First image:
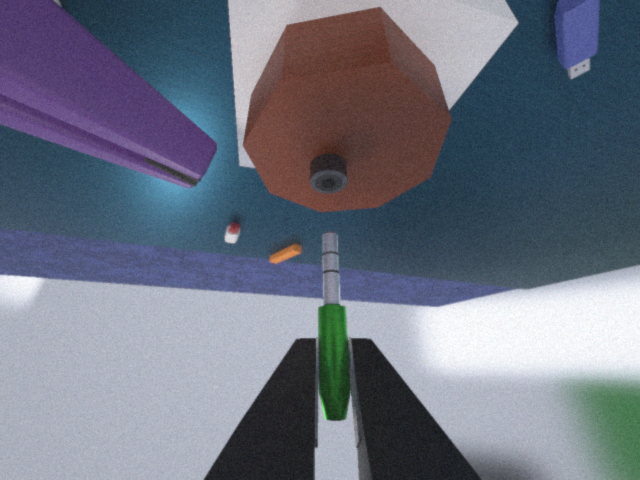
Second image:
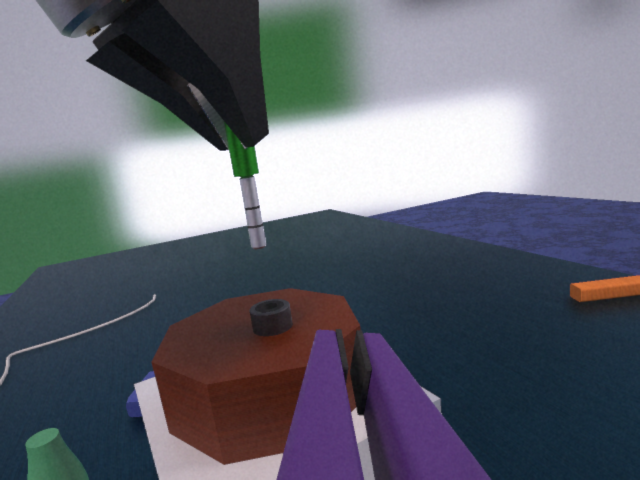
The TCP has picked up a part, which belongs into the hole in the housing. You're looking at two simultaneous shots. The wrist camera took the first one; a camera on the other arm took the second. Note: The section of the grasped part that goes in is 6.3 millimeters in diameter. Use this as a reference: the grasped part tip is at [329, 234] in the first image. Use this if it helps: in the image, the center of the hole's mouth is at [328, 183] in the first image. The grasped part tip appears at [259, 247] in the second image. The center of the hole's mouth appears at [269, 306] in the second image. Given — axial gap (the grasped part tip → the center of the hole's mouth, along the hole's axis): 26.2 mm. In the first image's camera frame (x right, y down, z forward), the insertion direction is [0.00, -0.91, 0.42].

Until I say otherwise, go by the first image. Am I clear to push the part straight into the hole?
Yes. It's lined up and straight, so push it straight in.
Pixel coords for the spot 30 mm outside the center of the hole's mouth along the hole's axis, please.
[329, 242]
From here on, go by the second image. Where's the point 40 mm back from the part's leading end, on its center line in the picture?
[242, 149]
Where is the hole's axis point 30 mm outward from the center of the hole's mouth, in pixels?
[258, 238]
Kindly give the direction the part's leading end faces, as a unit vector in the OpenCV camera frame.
[0.14, 0.96, 0.23]
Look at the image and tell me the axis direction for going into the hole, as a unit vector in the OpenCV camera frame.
[0.13, 0.96, 0.23]
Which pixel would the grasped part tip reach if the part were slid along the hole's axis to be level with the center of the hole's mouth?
[268, 306]
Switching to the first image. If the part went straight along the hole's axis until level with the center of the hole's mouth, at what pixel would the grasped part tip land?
[328, 182]
